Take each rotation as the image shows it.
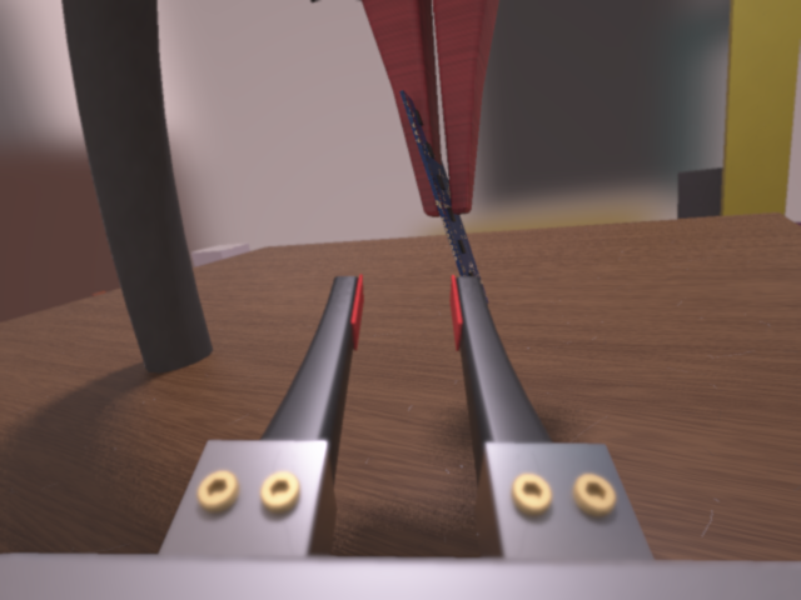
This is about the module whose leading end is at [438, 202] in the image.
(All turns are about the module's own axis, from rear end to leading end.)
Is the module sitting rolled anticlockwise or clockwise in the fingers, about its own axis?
Anticlockwise
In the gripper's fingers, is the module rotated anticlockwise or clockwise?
Anticlockwise
